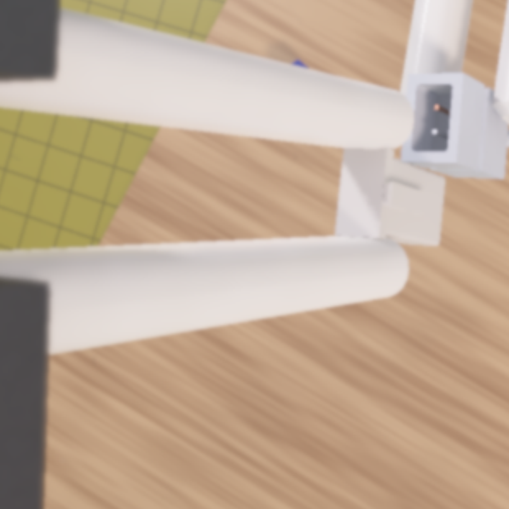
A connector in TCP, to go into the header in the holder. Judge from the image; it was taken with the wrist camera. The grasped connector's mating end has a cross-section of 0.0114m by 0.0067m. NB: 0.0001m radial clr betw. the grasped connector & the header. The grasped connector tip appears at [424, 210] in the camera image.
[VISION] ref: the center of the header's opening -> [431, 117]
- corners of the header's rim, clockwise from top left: [416, 83], [453, 83], [447, 152], [410, 151]
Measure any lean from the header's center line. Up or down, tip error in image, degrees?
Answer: Down 2°
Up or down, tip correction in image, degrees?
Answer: Up 2°
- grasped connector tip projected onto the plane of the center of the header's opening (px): [430, 211]
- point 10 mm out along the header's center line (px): [404, 106]
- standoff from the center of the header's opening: 2.3 mm
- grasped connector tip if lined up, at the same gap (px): [425, 115]
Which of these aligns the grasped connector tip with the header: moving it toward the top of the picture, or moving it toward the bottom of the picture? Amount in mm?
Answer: 15.2 mm up
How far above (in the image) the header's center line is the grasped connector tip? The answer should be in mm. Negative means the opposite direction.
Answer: -15.2
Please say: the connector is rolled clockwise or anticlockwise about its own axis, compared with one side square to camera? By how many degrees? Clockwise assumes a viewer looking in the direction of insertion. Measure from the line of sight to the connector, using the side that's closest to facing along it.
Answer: 12 degrees anticlockwise
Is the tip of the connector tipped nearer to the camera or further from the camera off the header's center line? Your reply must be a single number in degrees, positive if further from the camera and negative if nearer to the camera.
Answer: -1
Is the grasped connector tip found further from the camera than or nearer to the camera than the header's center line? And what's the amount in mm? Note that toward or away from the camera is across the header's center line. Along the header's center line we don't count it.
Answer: 5.0 mm nearer
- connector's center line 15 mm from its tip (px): [379, 197]
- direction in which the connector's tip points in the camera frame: [0.41, 0.14, 0.90]
